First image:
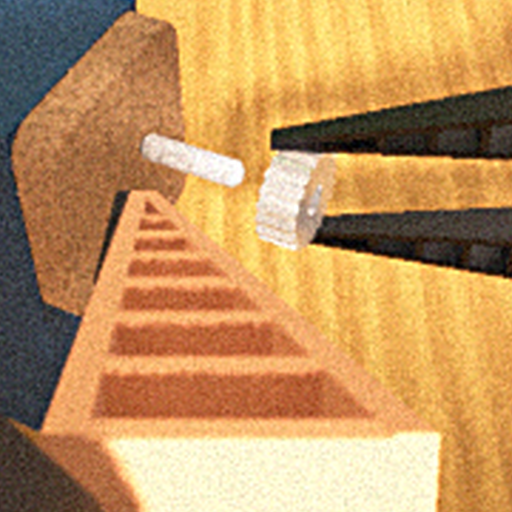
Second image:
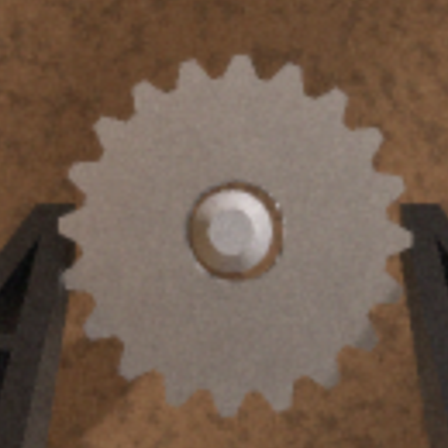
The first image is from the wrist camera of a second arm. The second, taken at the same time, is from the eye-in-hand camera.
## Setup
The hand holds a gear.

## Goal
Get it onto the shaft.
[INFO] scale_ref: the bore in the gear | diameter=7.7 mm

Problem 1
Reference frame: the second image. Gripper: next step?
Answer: It's lined up and straight, so guide it straight on.
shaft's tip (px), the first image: (240, 176)
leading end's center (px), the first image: (278, 187)
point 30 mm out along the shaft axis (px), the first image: (354, 213)
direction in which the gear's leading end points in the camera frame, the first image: [-0.88, -0.31, 0.36]
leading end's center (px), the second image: (235, 231)
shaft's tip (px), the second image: (231, 231)
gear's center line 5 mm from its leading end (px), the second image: (235, 232)
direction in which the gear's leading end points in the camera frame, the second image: [0.01, 0.22, 0.98]
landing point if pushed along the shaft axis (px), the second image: (236, 231)
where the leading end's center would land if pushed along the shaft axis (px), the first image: (240, 174)
